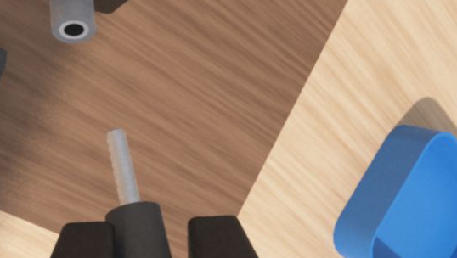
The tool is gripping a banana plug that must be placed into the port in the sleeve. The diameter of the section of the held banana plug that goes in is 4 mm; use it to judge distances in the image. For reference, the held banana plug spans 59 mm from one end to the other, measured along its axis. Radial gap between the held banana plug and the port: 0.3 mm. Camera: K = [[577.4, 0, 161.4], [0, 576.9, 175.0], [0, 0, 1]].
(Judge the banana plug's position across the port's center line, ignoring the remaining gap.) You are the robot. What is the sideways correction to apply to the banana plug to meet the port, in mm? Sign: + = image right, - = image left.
-6.7 mm
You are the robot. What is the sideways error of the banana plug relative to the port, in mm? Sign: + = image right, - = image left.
+6.7 mm
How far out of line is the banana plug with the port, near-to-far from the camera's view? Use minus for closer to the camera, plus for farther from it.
-1.2 mm
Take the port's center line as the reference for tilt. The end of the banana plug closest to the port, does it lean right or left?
It leans left.
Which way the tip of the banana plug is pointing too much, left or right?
It points too much to the left.
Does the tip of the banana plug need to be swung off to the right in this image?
Yes.
